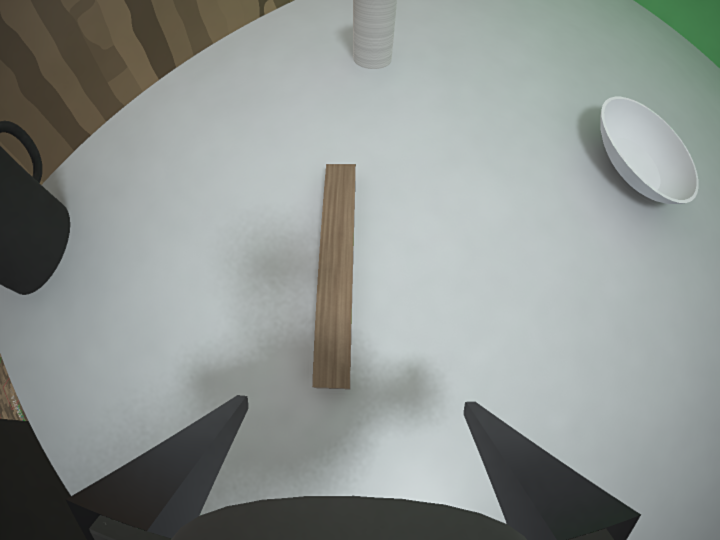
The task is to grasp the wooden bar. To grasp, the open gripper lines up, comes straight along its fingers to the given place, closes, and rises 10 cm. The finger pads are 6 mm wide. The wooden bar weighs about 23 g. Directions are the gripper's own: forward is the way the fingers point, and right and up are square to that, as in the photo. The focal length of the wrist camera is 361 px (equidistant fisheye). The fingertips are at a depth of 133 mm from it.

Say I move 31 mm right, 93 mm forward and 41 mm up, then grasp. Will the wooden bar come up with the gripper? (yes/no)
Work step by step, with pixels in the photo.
Open fingertips: (340, 268) and (478, 271)
Their height above the table: 6 mm
Way in: a finger hits the wooden bar at (334, 274).
Answer: no

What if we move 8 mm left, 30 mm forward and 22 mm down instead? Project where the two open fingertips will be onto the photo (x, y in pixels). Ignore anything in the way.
(253, 409) and (427, 415)

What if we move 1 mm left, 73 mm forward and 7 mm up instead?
(282, 330) and (431, 334)
